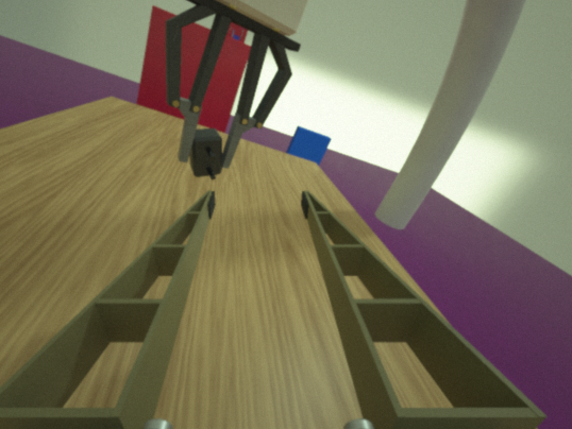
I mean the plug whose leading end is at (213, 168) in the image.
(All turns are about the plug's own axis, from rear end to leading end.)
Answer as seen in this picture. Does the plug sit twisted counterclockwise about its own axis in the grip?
Yes
